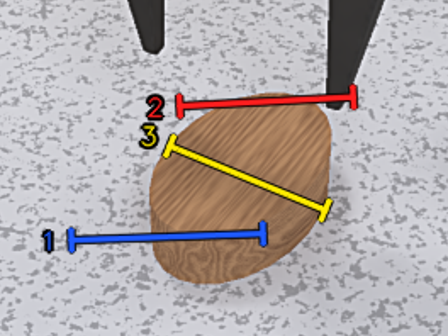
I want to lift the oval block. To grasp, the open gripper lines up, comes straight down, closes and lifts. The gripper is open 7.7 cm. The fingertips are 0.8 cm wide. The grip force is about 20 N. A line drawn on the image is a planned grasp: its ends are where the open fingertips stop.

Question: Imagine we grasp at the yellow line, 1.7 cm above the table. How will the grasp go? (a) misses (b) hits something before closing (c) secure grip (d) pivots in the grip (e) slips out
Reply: c
